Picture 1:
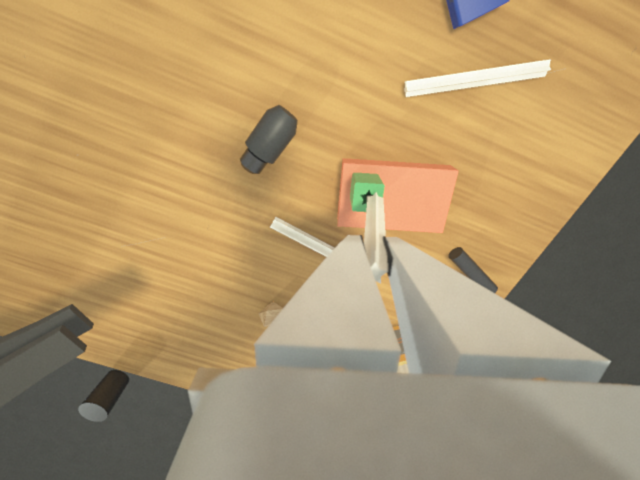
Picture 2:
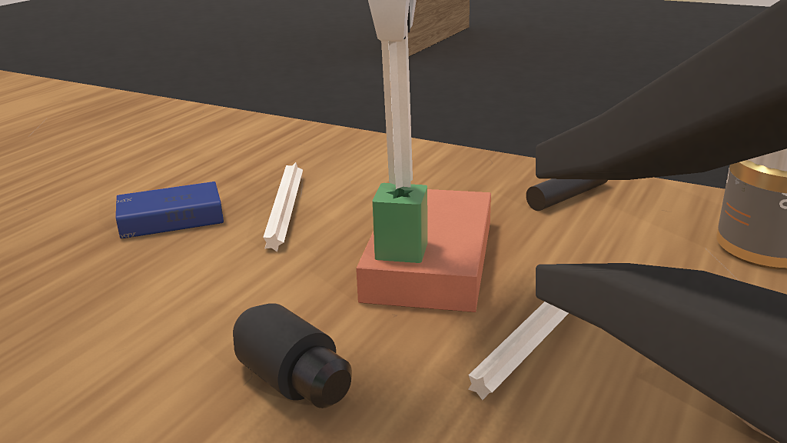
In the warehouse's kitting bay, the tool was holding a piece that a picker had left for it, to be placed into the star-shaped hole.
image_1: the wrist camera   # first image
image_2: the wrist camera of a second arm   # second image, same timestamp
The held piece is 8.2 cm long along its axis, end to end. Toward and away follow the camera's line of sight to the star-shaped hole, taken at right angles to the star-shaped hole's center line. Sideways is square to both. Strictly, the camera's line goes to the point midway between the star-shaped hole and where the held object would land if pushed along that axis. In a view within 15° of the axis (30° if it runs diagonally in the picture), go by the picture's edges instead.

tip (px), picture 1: (375,199)
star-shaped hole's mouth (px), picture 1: (368,198)
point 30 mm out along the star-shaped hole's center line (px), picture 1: (374,217)
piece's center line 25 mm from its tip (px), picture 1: (375,215)
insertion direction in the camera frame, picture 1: [0.03, -0.43, 0.90]
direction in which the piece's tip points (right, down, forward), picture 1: [0.17, -0.42, 0.89]
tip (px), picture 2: (401,183)
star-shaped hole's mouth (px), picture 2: (400,193)
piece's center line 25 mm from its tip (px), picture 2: (398,122)
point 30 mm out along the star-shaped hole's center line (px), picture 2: (398,116)
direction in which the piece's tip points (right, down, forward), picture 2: [0.04, 0.83, 0.56]
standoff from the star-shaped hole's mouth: 2.4 mm
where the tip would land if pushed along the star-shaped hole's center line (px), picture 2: (401,188)
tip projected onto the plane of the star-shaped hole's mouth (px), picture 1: (374,198)

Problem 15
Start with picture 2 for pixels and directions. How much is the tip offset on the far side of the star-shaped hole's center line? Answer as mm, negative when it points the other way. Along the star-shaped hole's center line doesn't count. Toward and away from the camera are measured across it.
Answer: 3.9

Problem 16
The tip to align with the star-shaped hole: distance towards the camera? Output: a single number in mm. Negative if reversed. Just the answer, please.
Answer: 3.9

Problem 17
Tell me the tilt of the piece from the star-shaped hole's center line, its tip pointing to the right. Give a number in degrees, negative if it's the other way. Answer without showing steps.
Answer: 1

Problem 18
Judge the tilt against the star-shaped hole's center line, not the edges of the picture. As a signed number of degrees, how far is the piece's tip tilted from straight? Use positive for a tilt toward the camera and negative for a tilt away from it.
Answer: -8°

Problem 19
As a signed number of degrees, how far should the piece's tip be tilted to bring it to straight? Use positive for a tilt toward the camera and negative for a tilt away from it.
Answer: +8°

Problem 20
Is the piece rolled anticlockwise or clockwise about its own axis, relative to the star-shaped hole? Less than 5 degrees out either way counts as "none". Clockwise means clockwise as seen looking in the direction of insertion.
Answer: none

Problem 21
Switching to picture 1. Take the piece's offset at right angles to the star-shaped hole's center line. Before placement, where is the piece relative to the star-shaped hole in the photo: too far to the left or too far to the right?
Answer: It's too far to the right.

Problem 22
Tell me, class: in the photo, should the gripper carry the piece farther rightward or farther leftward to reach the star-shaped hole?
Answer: It should carry it farther leftward.
